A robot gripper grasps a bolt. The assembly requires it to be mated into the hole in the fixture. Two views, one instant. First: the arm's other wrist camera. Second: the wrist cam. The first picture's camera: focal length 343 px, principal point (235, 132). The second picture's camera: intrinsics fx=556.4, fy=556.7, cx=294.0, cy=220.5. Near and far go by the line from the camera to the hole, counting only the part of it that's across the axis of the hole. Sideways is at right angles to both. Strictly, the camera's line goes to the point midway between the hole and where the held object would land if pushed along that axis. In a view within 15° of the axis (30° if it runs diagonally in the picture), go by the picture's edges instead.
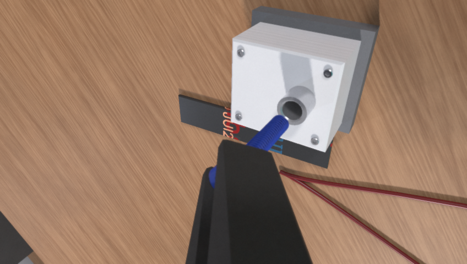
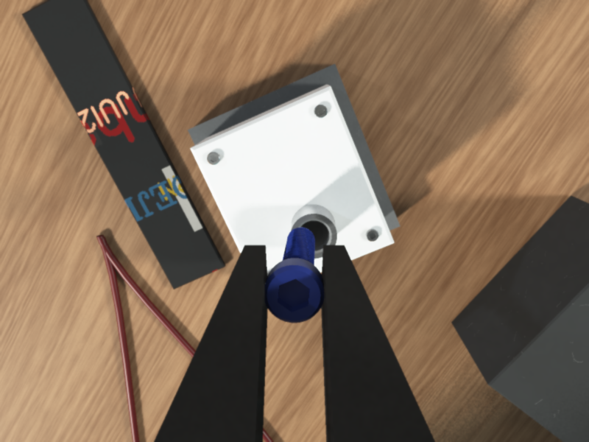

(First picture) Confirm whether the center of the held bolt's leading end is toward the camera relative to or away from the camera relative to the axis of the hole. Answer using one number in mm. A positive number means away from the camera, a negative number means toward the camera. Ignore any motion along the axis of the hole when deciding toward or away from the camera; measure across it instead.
+3.7

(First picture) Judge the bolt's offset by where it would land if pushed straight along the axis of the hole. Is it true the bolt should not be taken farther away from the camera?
Yes

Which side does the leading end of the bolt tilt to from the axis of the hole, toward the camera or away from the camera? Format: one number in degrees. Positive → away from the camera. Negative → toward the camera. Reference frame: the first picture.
-2

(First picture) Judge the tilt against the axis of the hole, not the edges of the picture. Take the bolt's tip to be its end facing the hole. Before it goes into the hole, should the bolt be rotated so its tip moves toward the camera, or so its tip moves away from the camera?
It should be rotated so its tip moves away from the camera.

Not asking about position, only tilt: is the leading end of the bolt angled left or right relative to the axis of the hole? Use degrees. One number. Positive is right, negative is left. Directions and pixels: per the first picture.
+2

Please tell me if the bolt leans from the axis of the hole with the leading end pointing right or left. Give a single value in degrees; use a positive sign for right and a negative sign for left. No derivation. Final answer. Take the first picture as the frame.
+2
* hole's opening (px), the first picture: (291, 111)
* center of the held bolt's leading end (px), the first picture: (280, 122)
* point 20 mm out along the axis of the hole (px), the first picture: (272, 134)
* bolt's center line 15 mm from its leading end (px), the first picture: (264, 140)
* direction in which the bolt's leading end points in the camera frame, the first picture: [0.52, -0.48, 0.70]
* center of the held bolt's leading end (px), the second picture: (301, 240)
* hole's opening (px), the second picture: (313, 236)
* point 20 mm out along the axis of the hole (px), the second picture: (314, 258)
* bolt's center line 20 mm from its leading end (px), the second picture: (298, 260)
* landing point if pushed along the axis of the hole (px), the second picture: (301, 234)
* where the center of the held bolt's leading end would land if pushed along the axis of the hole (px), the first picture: (286, 116)
